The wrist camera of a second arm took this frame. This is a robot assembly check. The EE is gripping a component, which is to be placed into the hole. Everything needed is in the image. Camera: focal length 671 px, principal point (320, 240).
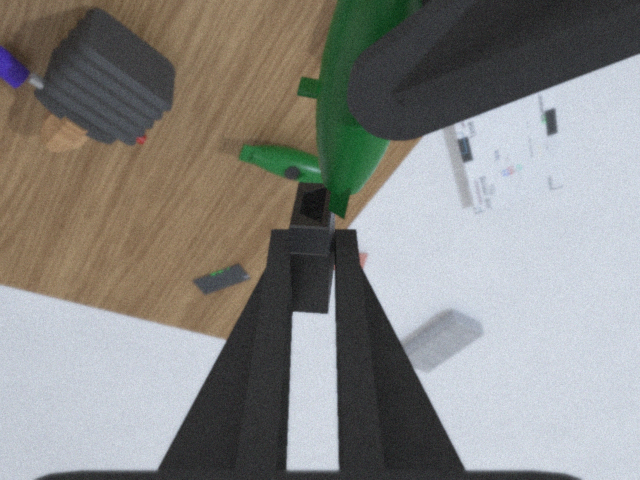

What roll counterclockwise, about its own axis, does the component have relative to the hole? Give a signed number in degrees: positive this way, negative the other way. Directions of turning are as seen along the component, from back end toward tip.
-1

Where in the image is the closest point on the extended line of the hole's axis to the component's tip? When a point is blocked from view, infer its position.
(313, 199)

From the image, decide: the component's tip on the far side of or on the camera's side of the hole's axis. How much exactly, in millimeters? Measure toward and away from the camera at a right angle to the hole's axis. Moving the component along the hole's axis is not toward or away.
0.6 mm to the camera's side

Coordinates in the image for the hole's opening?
(313, 203)

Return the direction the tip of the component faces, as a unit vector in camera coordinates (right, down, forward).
[-0.13, 0.66, 0.74]

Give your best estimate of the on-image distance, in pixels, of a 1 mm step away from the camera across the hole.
2.8

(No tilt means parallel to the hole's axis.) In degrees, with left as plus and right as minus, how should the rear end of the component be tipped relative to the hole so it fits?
+8°

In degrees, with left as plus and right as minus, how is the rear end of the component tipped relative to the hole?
-8°

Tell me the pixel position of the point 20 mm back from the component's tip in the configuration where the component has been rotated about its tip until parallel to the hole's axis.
(340, 113)

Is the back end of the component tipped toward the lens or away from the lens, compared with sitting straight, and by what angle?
Toward the lens, 9°

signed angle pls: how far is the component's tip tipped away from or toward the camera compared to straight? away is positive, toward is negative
+9°

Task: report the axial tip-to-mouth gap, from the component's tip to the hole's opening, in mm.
1.1

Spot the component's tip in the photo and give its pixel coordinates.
(338, 200)

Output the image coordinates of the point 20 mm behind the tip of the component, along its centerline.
(354, 123)

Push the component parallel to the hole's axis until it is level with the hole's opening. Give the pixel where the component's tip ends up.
(338, 205)
